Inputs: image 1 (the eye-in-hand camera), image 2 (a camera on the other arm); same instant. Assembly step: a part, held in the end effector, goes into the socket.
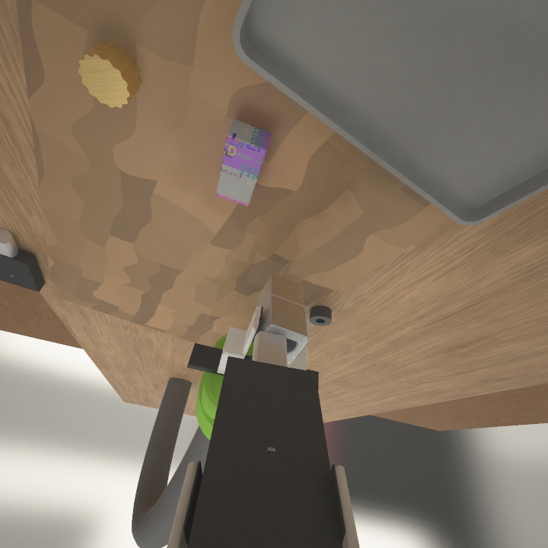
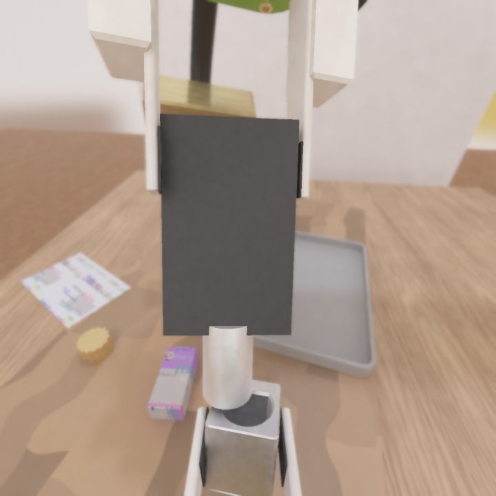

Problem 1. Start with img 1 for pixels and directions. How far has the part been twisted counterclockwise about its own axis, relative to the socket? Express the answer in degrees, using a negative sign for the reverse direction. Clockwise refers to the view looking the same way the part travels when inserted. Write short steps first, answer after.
Across its leading end, its midline runs from [255, 337] to [284, 342]
Matched to the socket, that would run from [256, 334] to [283, 345]
So it's rolled about 12° counterclockwise
Final answer: 12

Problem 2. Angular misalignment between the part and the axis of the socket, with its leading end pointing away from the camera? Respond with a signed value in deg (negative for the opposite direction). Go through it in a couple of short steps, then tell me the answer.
Leading end at [270, 340]
50 mm back along its center line: [267, 433]
If it were straight, that would be at [267, 443]
The difference has a component of 9.3 px closer to the camera
At about 1.4 px/mm, that's 9.3 / 1.4 = 6.6 mm
Its rear end leans asin(6.6 / 50) = 8° that way, so its leading end points farther from the camera
Final answer: 8

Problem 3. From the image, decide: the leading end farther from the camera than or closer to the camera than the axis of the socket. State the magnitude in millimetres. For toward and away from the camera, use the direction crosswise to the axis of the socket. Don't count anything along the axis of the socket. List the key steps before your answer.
Img 1: leading end at [270, 340], socket at [280, 344]
Img 2: leading end at [227, 392], socket at [246, 402]
Let g be the gap along the axis, d the offset away from img 1's camera, and s the offset to the right in img 1
s ≈ -5.5 mm
In img 1 it looks -2.2 mm out along the axis: 0.75 g + 0.67 d + 0.02 s = -2.2
In img 2 it looks 2.2 mm out along the axis: 0.72 g - 0.65 d + 0.23 s = 2.2
Solving: g = 1.0 mm, d = -4.2 mm
Final answer: Closer, 4.2 mm
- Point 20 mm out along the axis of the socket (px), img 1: [281, 377]
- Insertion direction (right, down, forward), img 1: [0.01, -0.57, 0.82]
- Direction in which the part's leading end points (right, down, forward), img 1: [0.01, -0.45, 0.89]
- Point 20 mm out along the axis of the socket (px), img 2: [250, 347]
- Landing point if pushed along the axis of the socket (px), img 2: [227, 395]
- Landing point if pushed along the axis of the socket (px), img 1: [270, 338]

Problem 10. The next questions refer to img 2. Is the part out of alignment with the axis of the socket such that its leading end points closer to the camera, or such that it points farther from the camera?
Closer

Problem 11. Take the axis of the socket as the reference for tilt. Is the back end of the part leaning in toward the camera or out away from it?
away
